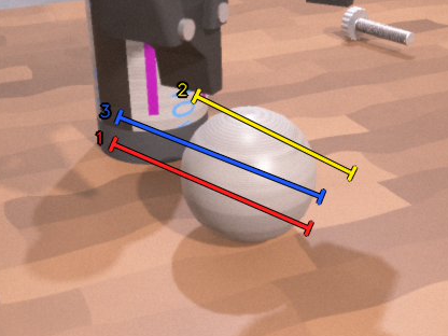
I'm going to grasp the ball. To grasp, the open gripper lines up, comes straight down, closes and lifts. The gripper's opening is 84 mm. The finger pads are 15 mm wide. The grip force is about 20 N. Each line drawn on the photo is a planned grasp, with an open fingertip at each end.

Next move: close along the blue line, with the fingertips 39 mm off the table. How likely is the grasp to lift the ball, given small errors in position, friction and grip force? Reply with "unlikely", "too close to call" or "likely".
unlikely
